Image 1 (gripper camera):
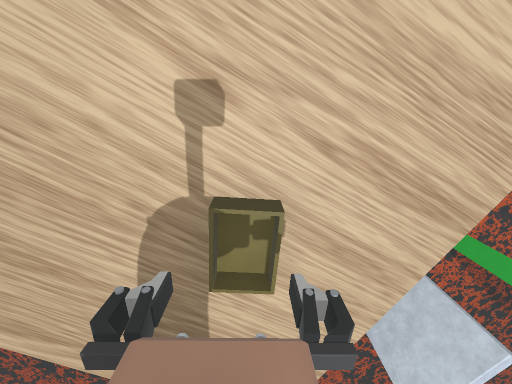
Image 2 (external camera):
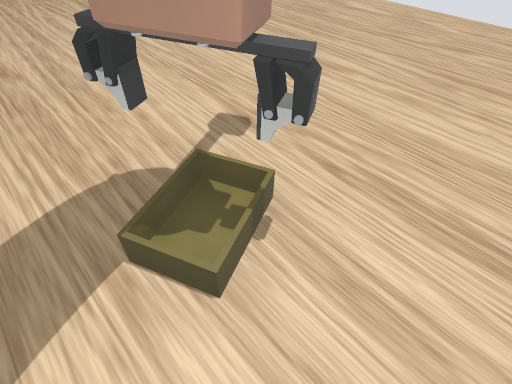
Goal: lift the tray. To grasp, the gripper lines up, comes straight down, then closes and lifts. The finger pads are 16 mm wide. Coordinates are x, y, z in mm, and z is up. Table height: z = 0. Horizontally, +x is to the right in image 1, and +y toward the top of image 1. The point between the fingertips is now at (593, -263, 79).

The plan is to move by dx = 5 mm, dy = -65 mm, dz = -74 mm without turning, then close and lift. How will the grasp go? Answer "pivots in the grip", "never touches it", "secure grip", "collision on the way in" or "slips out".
secure grip

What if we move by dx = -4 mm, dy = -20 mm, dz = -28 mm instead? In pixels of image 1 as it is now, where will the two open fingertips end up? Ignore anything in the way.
(182, 275) and (277, 276)

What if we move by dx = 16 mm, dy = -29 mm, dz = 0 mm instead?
(200, 312) and (309, 313)

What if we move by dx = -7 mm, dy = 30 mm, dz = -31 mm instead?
(172, 220) and (276, 223)

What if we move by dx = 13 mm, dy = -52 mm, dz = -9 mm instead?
(201, 323) and (299, 324)

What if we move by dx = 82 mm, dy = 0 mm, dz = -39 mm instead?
(283, 246) and (374, 247)

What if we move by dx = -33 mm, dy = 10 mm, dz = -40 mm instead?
(148, 236) and (244, 238)

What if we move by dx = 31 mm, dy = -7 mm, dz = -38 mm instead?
(225, 254) and (316, 256)

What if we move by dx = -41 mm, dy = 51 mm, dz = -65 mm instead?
(144, 182) and (235, 184)
